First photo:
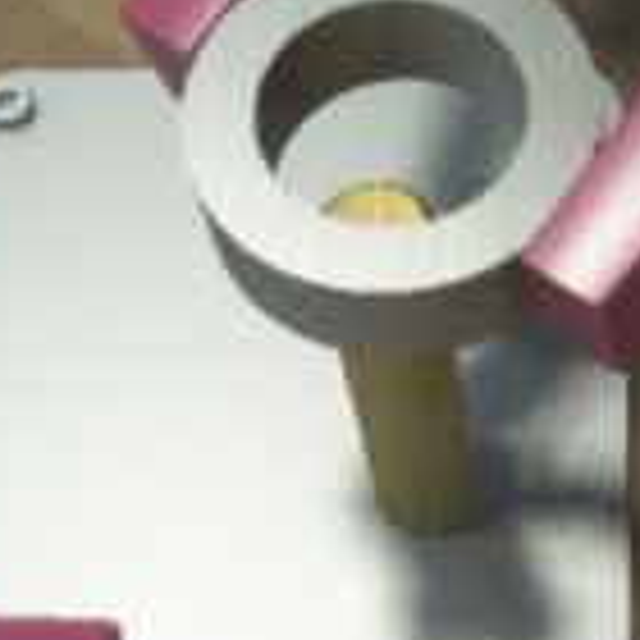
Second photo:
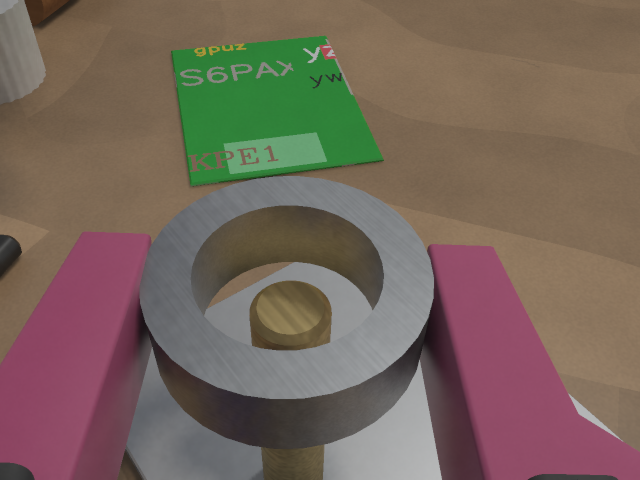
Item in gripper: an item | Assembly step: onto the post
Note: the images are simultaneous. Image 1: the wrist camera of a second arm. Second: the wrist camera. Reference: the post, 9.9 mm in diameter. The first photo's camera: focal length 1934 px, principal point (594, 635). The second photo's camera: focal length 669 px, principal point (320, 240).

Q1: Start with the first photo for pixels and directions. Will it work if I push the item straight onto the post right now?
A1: Yes. It's lined up and straight, so guide it straight on.
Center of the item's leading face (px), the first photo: (403, 187)
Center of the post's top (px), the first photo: (373, 230)
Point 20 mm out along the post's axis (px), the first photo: (340, 62)
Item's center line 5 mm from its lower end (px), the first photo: (397, 148)
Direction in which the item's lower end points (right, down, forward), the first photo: [0.00, 0.37, 0.93]
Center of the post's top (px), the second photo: (290, 306)
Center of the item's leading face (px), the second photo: (289, 326)
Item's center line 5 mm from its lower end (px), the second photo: (288, 298)
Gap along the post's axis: 1.2 mm
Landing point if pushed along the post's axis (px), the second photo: (289, 333)
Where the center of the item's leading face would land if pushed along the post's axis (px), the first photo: (405, 196)
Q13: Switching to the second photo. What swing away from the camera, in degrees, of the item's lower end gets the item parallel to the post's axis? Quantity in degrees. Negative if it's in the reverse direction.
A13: 0
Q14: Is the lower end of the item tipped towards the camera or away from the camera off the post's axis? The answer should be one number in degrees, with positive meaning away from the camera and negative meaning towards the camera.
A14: 0
